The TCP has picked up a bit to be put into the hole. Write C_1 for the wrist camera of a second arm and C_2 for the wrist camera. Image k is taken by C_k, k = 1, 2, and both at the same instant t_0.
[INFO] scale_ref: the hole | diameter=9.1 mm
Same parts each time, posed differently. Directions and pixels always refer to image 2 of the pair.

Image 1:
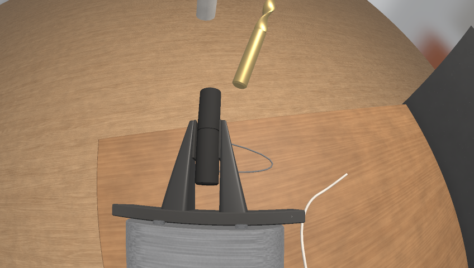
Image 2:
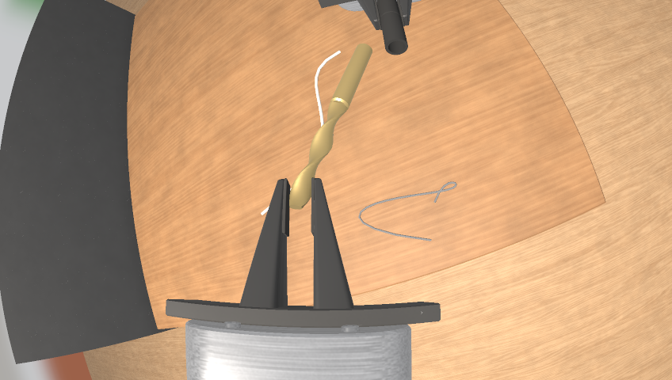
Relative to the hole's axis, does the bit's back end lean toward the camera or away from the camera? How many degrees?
Toward, 7°
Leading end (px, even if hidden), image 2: (364,48)

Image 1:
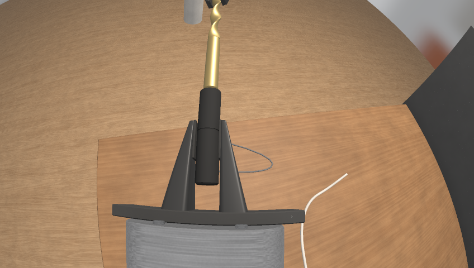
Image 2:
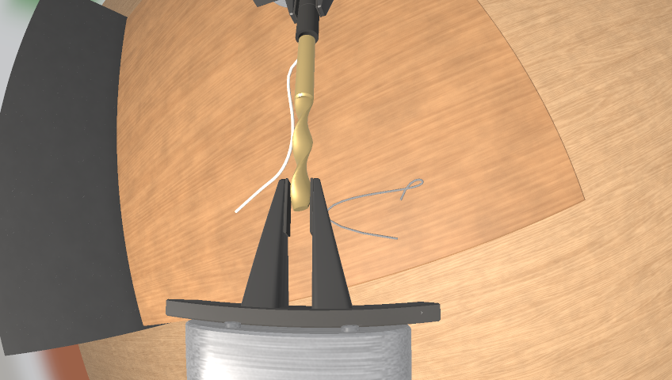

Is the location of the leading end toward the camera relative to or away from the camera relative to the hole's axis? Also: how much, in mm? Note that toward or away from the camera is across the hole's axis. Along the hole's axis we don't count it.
0 mm

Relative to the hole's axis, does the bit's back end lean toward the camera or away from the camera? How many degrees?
0°
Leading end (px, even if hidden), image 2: (307,39)

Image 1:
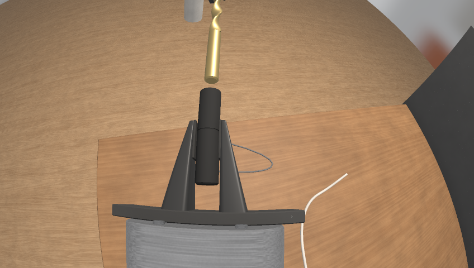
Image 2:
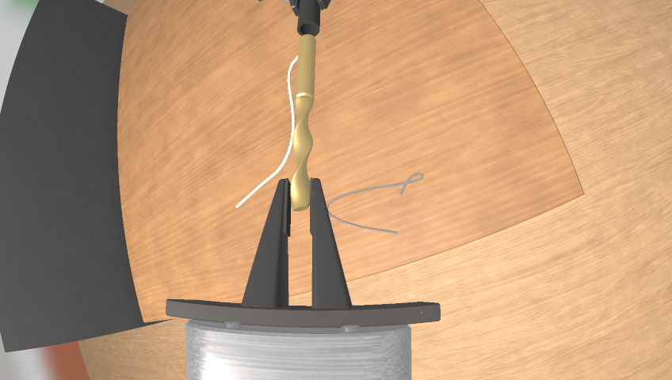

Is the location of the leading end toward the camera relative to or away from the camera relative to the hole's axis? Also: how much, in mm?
0 mm

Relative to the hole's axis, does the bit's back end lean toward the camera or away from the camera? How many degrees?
0°
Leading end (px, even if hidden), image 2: (307,39)
